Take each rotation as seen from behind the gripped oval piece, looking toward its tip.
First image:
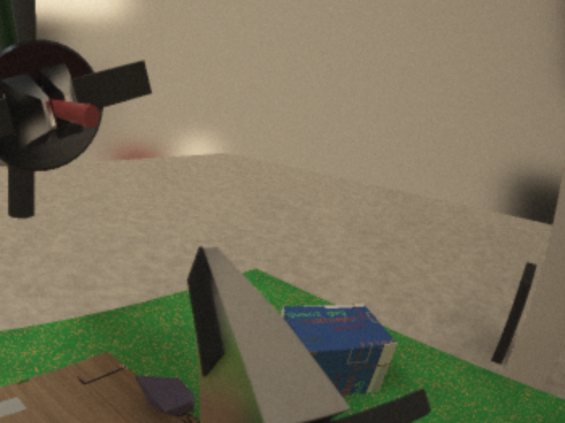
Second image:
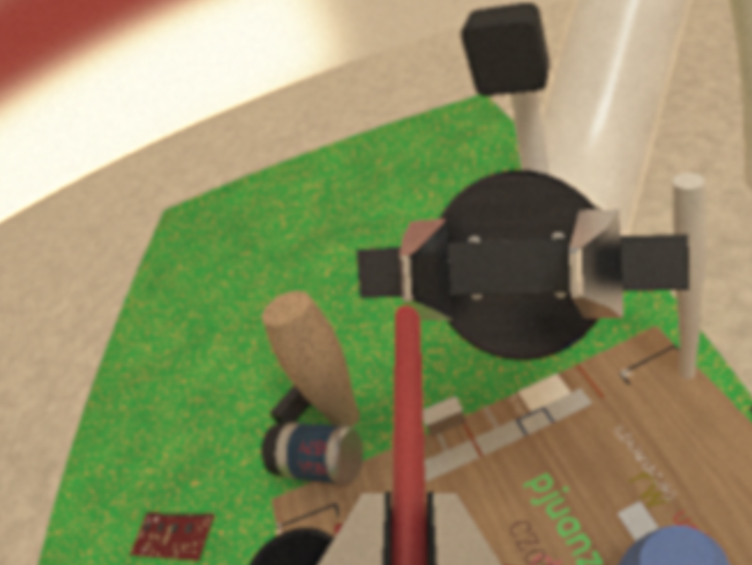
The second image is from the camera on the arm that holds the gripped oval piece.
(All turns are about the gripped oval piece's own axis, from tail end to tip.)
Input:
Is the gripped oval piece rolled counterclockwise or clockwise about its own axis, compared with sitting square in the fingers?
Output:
Counterclockwise
